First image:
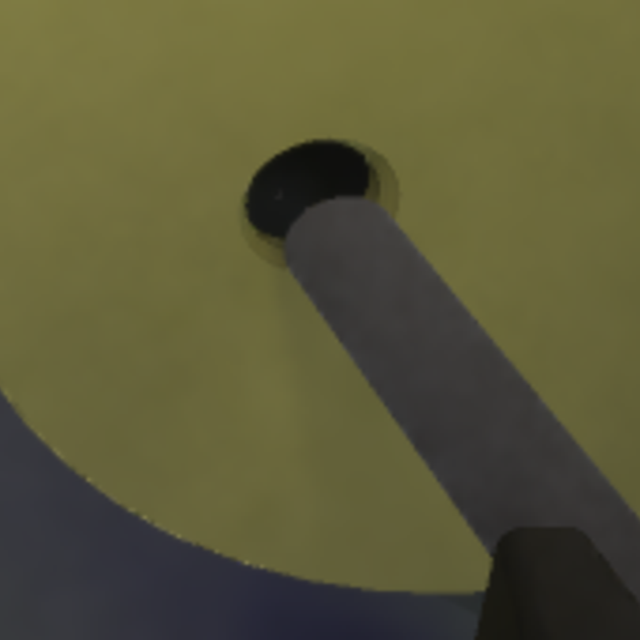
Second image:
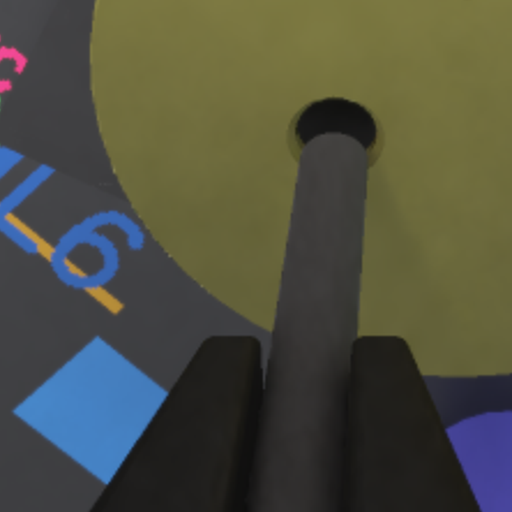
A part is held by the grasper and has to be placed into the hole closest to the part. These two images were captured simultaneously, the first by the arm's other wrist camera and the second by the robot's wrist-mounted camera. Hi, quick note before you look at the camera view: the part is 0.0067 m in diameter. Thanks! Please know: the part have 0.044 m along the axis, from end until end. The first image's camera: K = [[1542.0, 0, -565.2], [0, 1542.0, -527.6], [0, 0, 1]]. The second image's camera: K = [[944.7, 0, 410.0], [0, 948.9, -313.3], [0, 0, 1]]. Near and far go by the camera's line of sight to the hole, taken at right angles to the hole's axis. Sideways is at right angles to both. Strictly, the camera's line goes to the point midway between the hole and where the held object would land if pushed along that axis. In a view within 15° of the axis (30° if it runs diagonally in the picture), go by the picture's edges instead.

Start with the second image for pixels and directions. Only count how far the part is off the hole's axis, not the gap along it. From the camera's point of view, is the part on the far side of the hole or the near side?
The far side
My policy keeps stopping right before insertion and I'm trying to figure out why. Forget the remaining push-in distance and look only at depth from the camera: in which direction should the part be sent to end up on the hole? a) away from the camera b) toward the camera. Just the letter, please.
b
